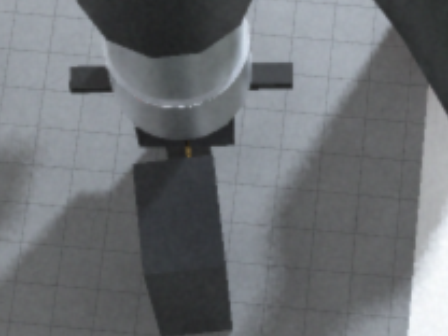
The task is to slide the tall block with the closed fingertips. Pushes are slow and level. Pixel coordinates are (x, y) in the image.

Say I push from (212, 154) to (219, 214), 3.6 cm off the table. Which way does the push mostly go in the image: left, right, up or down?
down

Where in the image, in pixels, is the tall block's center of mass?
(185, 252)

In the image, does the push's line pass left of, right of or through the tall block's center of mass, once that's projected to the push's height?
Right of it

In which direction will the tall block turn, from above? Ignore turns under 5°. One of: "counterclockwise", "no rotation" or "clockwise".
clockwise
